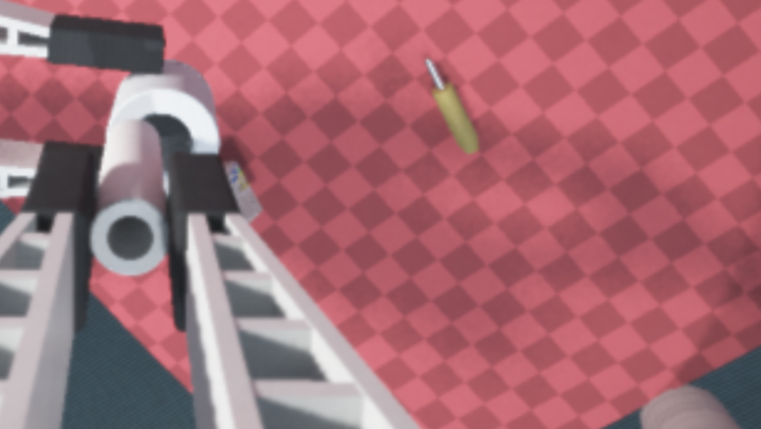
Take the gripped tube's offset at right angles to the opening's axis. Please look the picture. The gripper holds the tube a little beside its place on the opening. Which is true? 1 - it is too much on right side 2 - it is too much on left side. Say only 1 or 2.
2

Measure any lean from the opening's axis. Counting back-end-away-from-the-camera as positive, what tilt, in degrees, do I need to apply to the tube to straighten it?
8 degrees

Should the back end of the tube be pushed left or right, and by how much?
Left, 2°
